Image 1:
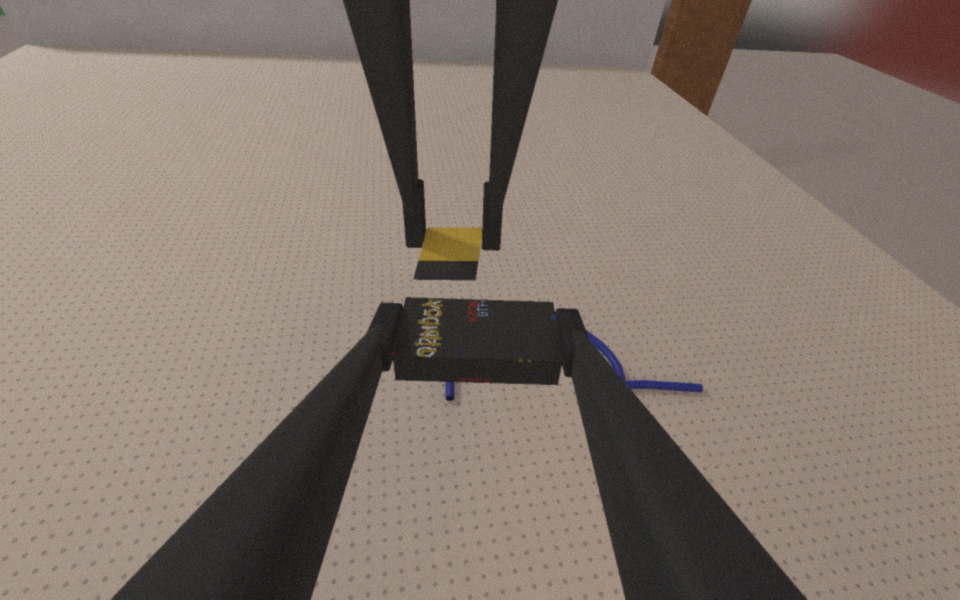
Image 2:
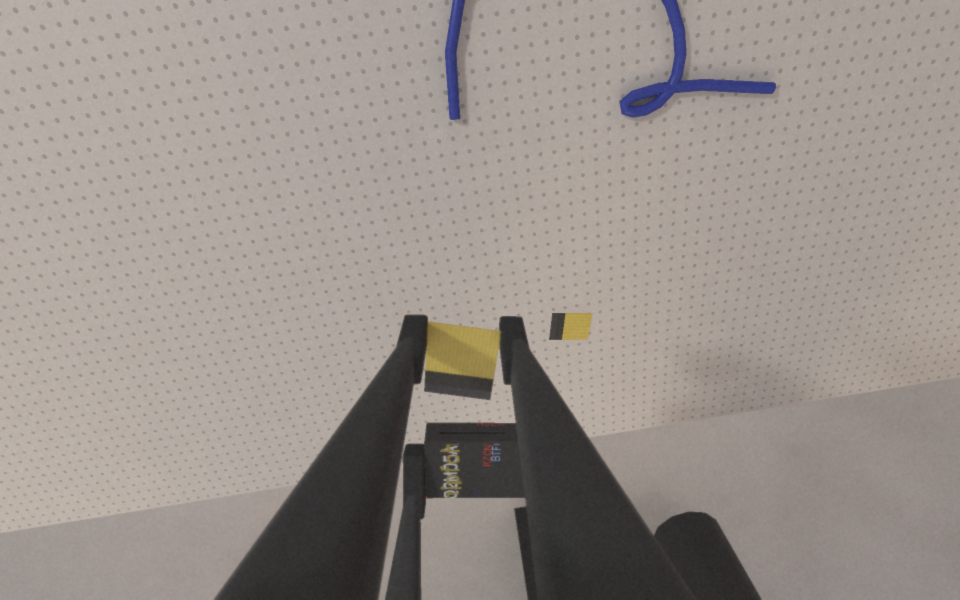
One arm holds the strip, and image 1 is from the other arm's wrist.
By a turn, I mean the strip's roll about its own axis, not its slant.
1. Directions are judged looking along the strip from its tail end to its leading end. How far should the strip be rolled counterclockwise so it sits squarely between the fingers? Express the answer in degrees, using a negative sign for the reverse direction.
5.6
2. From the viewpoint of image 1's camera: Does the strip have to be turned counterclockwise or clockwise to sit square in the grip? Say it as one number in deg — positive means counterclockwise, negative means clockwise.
-5.6
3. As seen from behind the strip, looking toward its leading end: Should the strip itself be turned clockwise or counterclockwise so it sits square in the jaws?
counterclockwise
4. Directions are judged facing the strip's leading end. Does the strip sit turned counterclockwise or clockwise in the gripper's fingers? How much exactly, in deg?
counterclockwise, 5.6°
